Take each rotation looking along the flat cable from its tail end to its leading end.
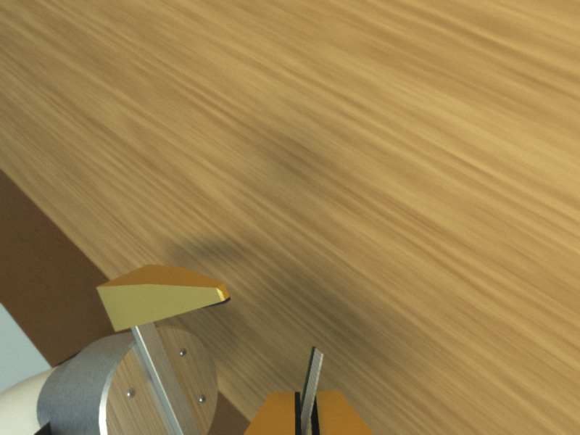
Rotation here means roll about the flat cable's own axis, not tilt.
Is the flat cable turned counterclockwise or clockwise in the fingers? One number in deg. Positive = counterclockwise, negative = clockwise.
-15
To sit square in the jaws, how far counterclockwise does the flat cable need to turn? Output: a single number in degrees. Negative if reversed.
15
